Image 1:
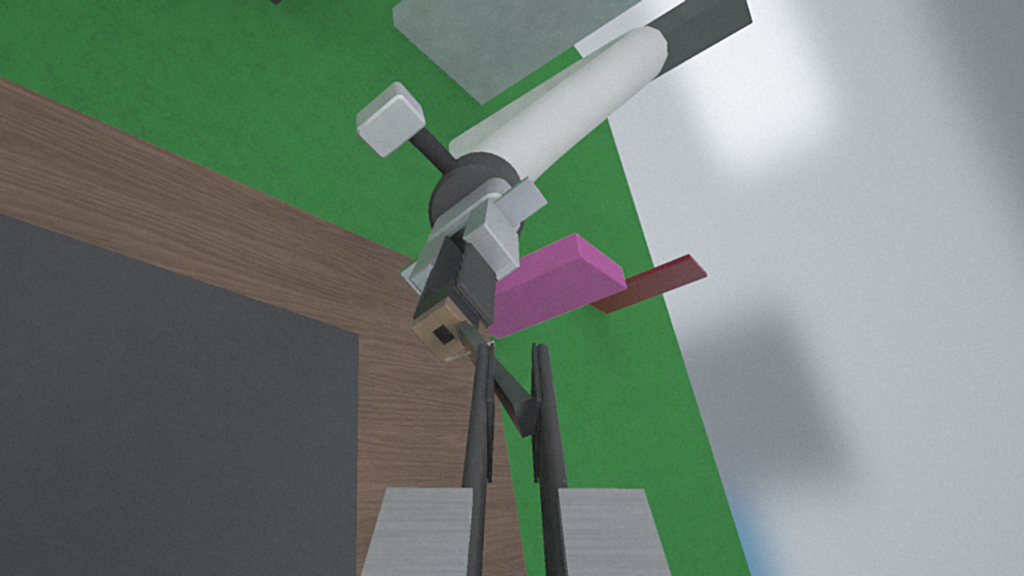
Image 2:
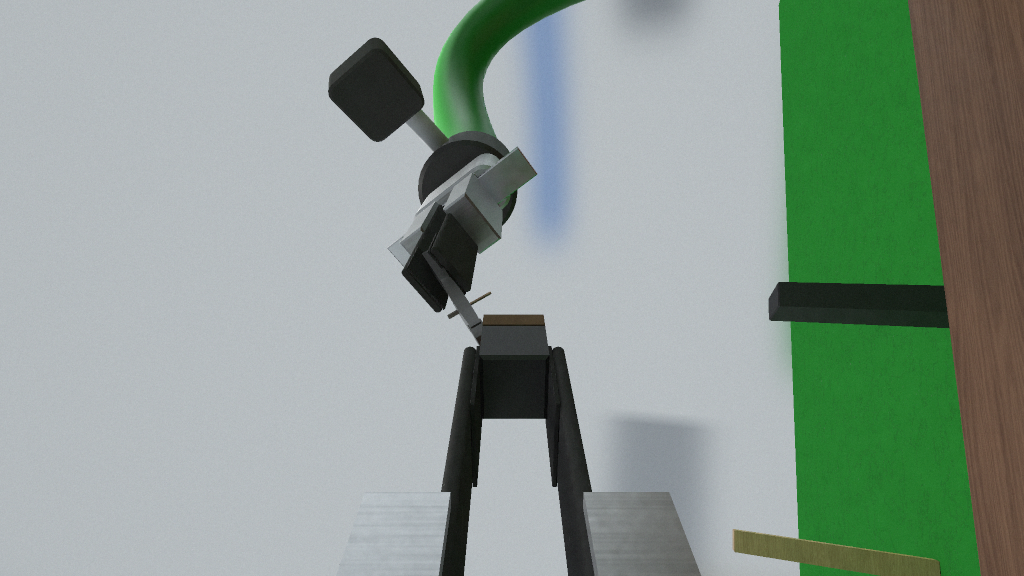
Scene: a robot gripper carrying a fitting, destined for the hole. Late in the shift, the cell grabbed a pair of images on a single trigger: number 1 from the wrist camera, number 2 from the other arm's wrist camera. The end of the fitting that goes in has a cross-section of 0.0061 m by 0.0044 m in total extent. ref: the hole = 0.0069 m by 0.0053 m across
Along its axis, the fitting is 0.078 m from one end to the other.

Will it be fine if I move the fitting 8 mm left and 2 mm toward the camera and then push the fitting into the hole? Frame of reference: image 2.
No. That move goes the wrong way. Swing the fitting's back end 19.5° right, pivoting on its tip. Twist it 23.8° counterclockwise, as seen from its back end. Move the fitting 8 mm right and 2 mm toward the camera. Then guide it straight in.
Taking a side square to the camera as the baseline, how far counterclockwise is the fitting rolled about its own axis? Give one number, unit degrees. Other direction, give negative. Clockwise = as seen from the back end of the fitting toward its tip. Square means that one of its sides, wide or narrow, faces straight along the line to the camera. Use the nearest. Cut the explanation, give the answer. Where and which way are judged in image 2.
4.6
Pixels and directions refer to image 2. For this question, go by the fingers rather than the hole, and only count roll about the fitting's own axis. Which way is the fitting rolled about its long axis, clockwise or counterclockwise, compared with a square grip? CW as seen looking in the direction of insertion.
Counterclockwise
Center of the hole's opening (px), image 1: (443, 334)
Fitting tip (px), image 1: (462, 329)
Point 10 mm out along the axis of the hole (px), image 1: (440, 348)
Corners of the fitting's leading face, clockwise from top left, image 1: (454, 323), (465, 319), (470, 335), (458, 339)
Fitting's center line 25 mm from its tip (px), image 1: (476, 349)
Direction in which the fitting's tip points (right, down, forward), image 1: [-0.26, -0.17, 0.95]
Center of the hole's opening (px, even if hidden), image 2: (513, 343)
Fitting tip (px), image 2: (486, 342)
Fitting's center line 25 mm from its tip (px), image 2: (463, 308)
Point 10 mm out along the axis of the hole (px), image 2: (513, 327)
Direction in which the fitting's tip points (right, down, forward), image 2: [0.33, 0.36, -0.87]
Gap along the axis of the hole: 3 mm
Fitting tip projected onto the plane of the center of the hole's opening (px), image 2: (485, 347)
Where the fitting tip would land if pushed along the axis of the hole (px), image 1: (462, 325)
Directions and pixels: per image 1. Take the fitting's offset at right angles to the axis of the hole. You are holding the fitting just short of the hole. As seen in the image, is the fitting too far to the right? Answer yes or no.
Yes
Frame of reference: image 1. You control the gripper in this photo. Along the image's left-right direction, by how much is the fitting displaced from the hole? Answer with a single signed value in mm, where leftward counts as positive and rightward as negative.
-6 mm
